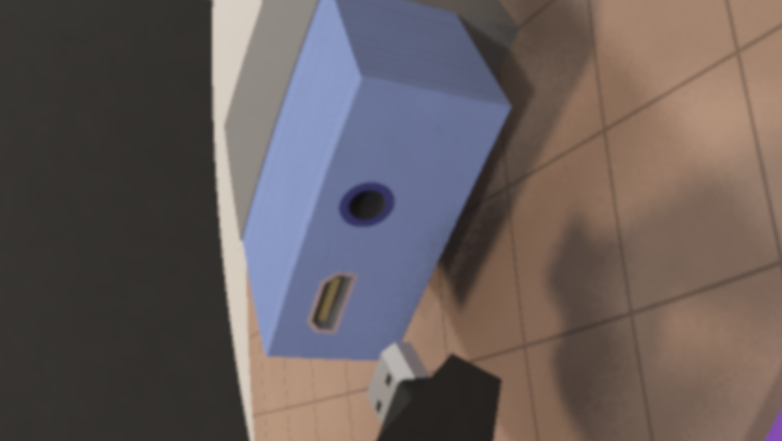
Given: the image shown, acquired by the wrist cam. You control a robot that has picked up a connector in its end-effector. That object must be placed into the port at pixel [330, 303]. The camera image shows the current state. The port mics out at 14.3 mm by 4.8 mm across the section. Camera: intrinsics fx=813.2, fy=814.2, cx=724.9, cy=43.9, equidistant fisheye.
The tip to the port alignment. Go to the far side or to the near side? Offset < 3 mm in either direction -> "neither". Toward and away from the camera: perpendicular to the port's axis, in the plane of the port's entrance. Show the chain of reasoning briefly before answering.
Tip at (385, 372), port at (330, 303)
Gap along the axis ≈ 22.9 mm
Pushed straight in, it lands at (350, 271)
Its miss has a component of 25.2 px to the near side
Scale that way ≈ 3.81 px/mm
Offset = 25.2 / 3.81 = 6.6 mm
=> far side
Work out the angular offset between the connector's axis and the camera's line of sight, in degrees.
54°
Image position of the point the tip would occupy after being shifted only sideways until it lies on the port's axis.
(362, 404)
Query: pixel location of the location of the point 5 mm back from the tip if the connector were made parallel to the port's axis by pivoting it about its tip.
(394, 397)
